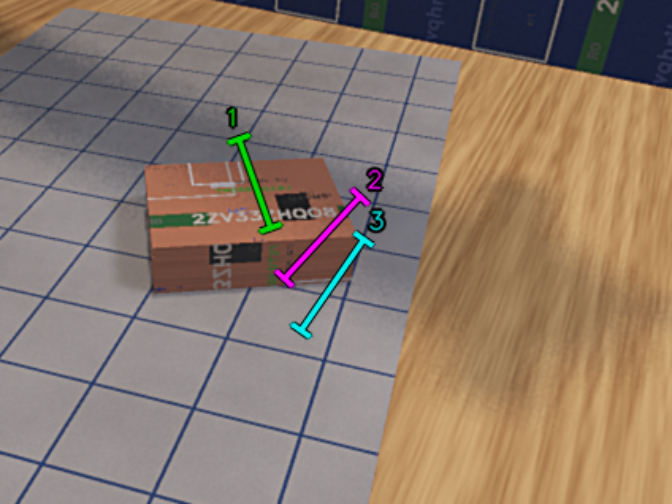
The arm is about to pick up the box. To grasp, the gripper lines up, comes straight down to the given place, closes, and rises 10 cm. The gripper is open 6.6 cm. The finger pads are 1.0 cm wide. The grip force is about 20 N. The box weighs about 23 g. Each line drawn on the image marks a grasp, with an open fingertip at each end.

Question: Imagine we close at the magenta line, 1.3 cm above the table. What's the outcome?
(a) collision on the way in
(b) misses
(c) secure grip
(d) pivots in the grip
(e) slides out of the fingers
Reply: e
